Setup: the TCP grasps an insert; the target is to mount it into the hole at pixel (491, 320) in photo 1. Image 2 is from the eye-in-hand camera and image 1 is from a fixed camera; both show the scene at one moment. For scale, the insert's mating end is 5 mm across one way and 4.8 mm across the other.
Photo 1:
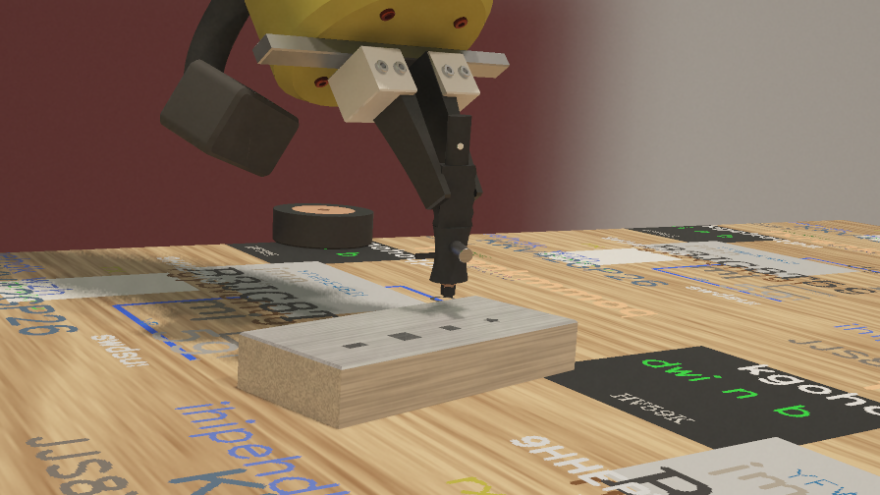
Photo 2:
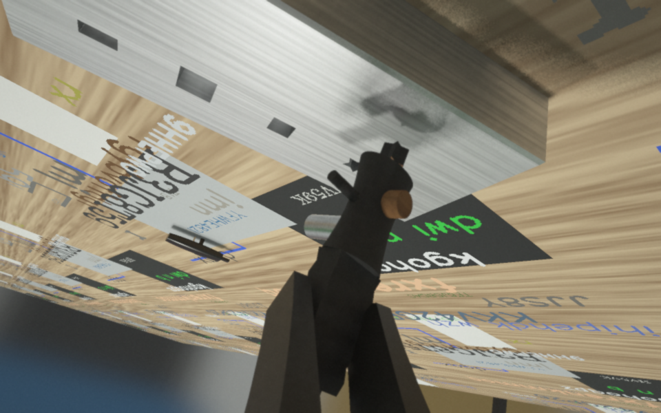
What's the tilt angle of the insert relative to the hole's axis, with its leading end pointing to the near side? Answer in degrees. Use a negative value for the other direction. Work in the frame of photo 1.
-8

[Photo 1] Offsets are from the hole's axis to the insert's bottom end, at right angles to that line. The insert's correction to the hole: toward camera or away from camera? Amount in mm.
Toward camera, 13 mm.

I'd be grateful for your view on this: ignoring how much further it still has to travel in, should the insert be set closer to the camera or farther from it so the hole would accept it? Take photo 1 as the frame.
closer

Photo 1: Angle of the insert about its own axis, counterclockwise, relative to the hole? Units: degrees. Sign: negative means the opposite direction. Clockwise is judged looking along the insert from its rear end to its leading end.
-25

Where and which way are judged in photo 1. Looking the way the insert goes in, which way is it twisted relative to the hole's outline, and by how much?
Clockwise, 25°
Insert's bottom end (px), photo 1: (447, 295)
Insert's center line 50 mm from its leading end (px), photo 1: (457, 149)
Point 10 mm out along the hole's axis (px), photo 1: (493, 290)
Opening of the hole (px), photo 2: (355, 165)
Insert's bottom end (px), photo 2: (396, 147)
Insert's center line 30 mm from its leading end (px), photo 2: (339, 292)
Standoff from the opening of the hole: 5 mm
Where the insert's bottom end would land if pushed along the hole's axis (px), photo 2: (401, 128)
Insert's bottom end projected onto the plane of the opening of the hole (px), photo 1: (446, 309)

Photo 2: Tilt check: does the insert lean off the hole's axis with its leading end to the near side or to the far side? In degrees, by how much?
Near side, 3°

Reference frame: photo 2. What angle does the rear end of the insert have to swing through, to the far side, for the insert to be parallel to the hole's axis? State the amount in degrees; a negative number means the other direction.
-3
